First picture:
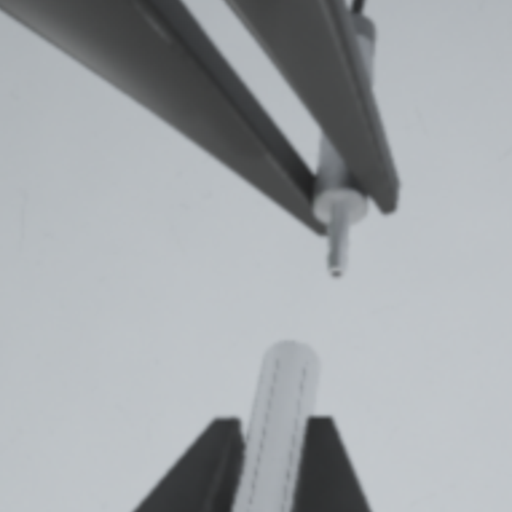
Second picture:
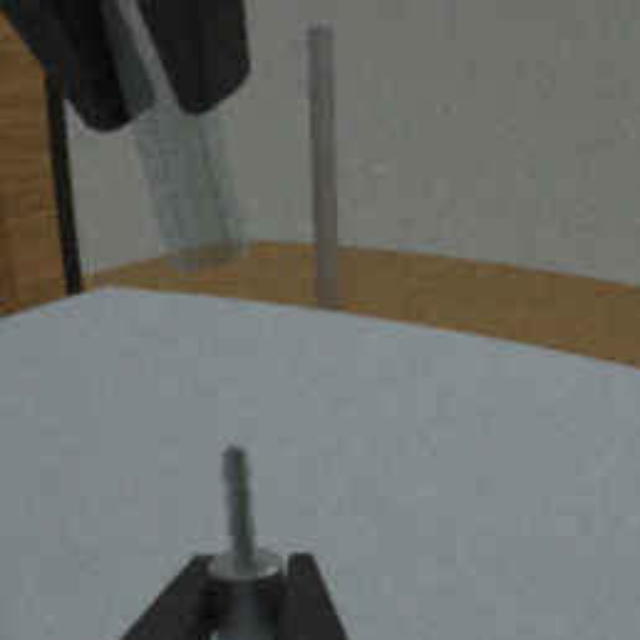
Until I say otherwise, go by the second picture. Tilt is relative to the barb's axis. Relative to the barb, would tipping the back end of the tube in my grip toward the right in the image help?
Yes
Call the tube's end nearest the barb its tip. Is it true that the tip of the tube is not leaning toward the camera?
Yes
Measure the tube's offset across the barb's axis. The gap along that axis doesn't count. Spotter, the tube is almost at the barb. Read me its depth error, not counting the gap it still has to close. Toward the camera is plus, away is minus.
+11.9 mm
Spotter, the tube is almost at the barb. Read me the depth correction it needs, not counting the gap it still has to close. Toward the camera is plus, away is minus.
-11.9 mm
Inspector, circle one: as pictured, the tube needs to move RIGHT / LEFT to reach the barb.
Right
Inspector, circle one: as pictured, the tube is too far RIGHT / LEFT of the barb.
Left
